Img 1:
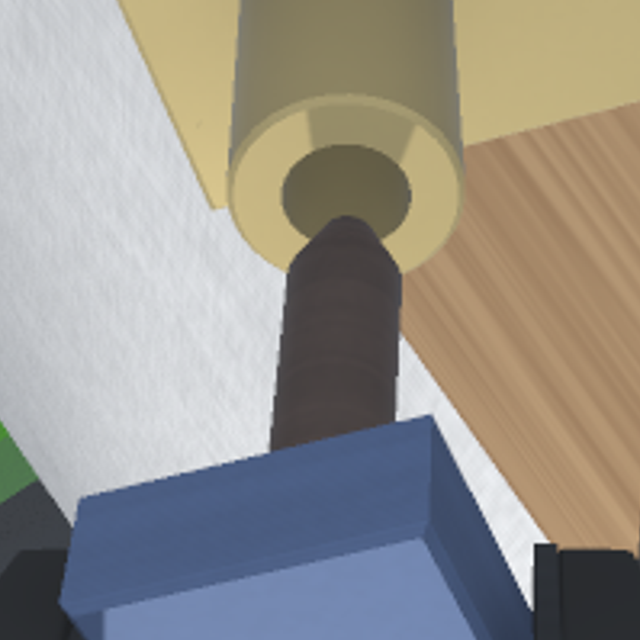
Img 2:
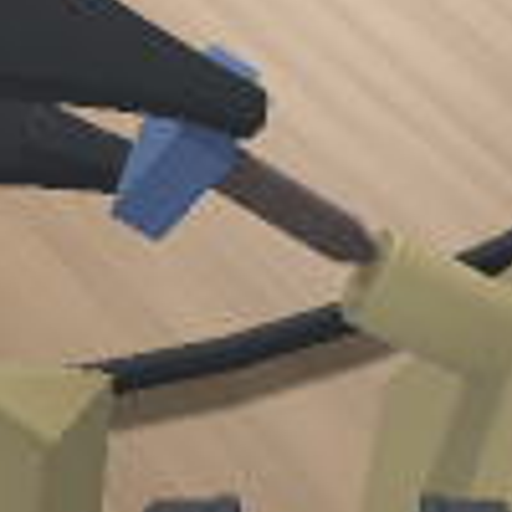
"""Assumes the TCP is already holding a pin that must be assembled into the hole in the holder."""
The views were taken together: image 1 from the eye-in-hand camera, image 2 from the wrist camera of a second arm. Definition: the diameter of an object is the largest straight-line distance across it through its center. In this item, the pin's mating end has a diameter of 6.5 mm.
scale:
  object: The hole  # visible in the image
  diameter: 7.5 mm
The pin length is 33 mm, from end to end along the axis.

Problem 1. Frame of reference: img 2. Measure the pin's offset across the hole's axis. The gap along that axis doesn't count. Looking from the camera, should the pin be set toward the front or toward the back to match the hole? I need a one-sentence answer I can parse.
It should be set toward the front.

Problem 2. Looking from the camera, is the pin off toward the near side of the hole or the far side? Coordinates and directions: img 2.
Far side

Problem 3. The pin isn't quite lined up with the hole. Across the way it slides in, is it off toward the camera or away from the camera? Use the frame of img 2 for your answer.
away

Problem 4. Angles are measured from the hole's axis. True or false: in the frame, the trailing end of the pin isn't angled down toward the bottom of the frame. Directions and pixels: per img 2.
True

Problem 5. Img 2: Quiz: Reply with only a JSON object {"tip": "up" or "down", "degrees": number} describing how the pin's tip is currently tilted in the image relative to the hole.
{"tip": "down", "degrees": 4}

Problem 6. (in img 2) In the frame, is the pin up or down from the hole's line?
It's up from the line in the frame.

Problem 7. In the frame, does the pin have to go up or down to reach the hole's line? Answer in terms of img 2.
It has to go down in the frame.
